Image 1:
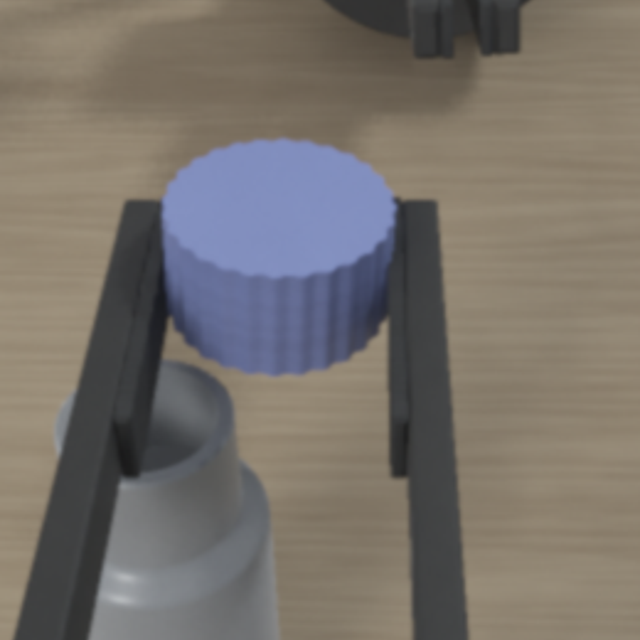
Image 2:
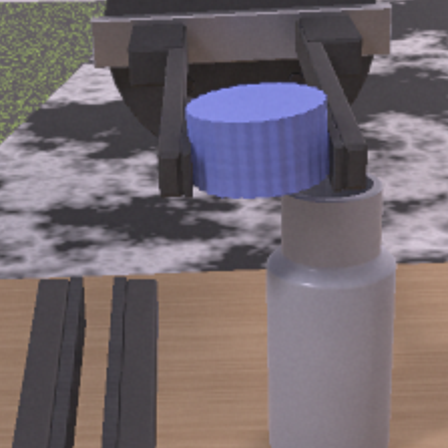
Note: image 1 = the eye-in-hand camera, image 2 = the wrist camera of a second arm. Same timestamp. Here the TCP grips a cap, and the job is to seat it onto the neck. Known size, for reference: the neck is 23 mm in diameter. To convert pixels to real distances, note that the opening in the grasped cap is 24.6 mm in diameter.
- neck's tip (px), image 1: (144, 417)
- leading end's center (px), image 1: (278, 300)
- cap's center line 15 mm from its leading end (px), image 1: (279, 209)
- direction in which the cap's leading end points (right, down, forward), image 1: [-0.05, 0.79, 0.62]
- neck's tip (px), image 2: (331, 183)
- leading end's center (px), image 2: (260, 174)
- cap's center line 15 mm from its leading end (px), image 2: (255, 105)
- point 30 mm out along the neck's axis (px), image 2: (333, 50)
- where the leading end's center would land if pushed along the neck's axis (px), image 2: (261, 208)
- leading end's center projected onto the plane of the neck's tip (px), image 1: (280, 343)

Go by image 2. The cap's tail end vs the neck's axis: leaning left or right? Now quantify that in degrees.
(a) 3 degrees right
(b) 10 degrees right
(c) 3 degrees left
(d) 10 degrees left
c

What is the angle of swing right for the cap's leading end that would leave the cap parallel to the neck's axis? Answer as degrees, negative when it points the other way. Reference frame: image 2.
-3

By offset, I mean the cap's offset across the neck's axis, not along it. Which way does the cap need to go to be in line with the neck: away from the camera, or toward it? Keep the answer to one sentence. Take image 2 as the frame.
It needs to go away from the camera.

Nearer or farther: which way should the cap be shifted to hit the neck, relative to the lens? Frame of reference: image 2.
Farther
